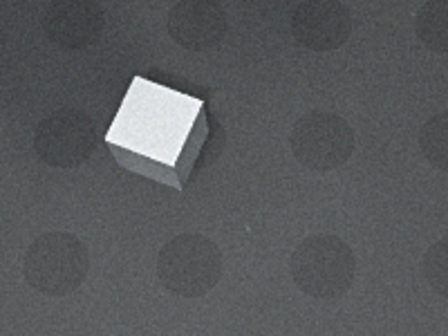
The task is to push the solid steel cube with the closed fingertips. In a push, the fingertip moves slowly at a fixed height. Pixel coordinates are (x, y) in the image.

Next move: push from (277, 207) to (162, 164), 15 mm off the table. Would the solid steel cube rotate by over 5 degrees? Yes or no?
Yes
